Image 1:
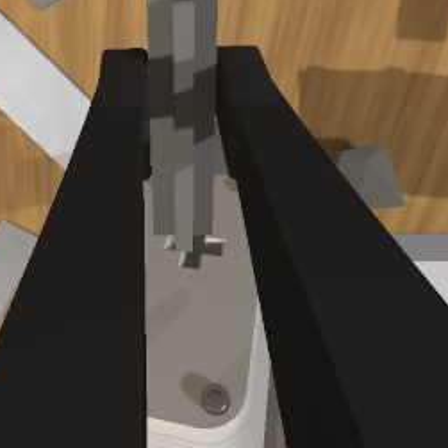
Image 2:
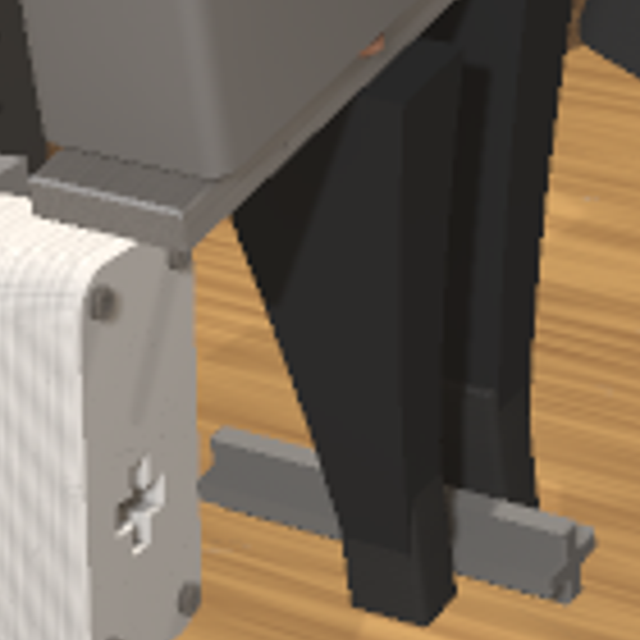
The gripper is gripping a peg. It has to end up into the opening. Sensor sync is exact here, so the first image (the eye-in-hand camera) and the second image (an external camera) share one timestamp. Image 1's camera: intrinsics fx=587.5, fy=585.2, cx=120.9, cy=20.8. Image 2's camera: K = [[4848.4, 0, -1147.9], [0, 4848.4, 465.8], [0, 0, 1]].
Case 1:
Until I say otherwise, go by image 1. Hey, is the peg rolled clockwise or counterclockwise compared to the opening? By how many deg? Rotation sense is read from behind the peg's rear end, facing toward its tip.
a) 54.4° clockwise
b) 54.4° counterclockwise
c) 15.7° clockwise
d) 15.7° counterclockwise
d
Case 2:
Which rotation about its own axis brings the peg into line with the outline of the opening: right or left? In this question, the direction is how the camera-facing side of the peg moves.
left
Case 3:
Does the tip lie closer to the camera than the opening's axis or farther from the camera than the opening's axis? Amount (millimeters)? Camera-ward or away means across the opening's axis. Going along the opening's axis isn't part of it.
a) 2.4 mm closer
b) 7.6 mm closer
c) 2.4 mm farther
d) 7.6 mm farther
b
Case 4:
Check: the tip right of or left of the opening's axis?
left
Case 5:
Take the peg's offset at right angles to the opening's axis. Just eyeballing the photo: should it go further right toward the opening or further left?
It should go further right.
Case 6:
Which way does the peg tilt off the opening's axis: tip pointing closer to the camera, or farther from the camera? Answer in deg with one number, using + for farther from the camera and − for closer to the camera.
-1.5
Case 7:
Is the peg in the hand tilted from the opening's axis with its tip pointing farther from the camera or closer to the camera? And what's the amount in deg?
closer, 1.5°
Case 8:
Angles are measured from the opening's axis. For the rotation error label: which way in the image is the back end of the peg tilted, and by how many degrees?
Right, 6.5°
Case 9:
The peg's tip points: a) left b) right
a
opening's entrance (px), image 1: (194, 244)
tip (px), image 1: (182, 230)
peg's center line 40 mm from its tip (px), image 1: (181, 52)
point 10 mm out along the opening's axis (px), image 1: (189, 210)
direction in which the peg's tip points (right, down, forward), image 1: [0.04, 0.91, 0.40]
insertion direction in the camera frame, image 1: [0.16, 0.89, 0.42]
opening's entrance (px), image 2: (140, 505)
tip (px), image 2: (219, 466)
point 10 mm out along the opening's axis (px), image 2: (208, 517)
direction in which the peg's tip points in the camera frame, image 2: [-0.67, -0.24, 0.70]
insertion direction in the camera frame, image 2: [-0.73, -0.15, 0.66]
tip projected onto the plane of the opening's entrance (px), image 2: (137, 452)
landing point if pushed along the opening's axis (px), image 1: (188, 273)
